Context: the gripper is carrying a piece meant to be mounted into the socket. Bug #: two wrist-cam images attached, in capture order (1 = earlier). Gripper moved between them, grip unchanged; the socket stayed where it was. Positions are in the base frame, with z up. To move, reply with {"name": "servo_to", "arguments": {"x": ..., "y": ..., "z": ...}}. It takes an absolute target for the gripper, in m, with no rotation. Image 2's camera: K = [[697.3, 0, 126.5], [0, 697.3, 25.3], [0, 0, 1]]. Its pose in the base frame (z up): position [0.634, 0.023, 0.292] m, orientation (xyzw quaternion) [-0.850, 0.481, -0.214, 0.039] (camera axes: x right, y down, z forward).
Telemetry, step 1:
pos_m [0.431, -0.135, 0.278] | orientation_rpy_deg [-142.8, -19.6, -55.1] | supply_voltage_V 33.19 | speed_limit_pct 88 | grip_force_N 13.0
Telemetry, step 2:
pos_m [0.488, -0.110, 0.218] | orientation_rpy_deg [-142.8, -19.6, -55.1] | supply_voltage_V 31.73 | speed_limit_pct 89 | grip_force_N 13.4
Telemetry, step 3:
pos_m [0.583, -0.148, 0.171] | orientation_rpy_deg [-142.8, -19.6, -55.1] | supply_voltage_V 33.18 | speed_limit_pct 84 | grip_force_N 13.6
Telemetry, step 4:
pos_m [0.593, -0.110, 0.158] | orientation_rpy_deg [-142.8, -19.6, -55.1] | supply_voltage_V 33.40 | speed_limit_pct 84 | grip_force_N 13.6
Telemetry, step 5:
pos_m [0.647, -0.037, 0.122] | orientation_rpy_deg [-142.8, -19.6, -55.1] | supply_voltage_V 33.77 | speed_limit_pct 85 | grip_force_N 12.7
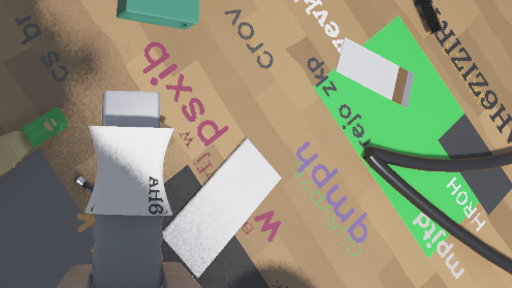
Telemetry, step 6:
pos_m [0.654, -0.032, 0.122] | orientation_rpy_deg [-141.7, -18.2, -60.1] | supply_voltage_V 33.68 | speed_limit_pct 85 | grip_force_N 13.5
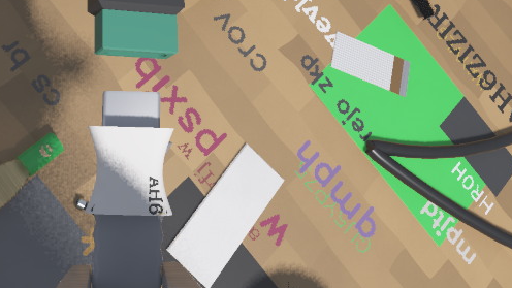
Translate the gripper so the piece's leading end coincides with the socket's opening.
{"name": "servo_to", "arguments": {"x": 0.662, "y": -0.028, "z": 0.125}}
